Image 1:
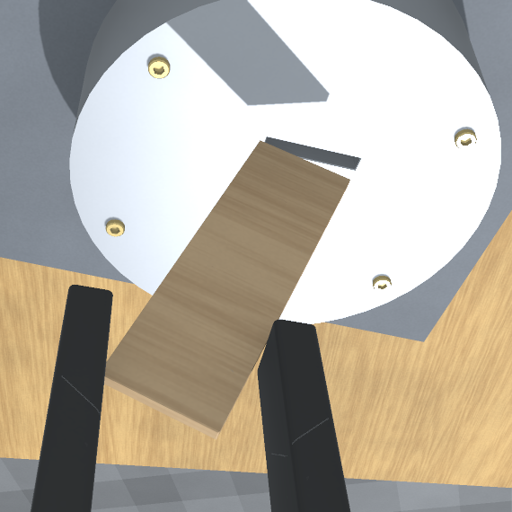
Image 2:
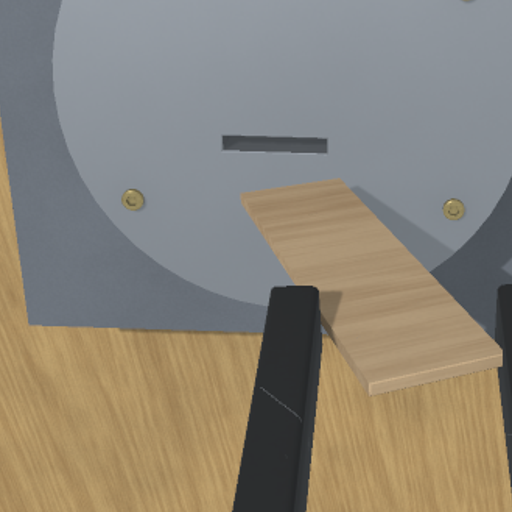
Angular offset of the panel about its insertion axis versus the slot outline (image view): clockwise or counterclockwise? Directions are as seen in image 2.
counterclockwise

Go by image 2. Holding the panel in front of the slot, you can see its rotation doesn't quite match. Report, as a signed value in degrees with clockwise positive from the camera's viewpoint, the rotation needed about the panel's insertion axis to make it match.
+2.4 degrees

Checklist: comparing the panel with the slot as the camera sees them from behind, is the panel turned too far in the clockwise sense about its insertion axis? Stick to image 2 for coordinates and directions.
No

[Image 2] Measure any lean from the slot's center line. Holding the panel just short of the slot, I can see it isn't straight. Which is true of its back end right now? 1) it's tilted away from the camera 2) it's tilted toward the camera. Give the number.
2

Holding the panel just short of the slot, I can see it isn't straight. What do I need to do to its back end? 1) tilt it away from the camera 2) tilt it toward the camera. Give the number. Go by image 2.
1

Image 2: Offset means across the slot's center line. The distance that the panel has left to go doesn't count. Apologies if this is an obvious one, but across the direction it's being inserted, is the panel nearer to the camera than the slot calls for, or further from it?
further

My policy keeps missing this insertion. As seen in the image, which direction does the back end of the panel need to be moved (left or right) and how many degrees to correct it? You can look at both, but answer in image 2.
Left, 20.7 degrees

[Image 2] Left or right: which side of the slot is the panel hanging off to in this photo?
right

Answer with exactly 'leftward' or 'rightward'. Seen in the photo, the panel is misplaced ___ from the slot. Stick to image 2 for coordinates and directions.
rightward

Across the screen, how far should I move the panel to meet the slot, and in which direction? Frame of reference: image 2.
6.0 mm to the left
